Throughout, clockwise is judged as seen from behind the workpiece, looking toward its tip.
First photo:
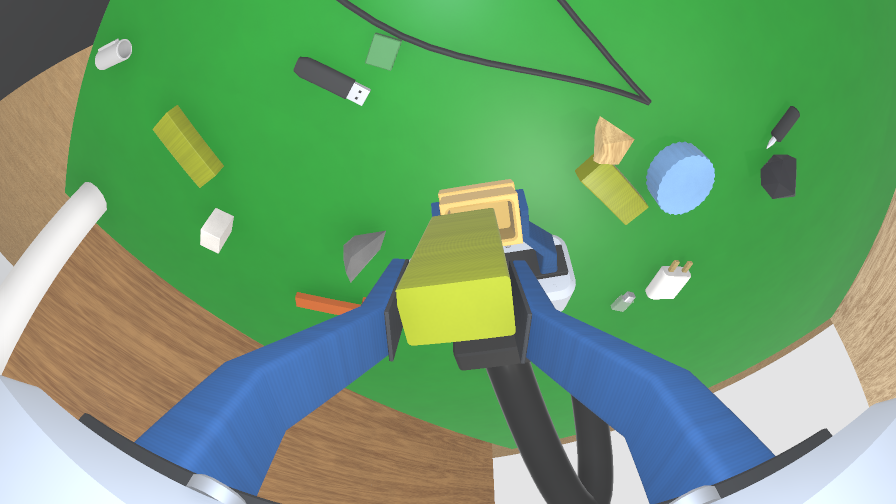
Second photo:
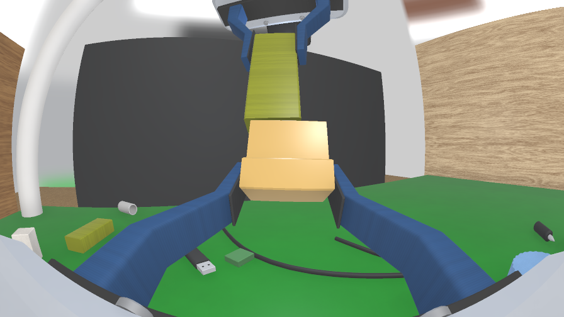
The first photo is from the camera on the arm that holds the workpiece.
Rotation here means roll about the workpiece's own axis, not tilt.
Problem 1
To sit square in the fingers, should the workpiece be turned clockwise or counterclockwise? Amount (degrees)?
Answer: Clockwise, 10°

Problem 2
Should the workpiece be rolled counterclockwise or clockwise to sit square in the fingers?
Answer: Clockwise

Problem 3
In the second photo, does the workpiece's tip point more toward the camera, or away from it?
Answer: Toward
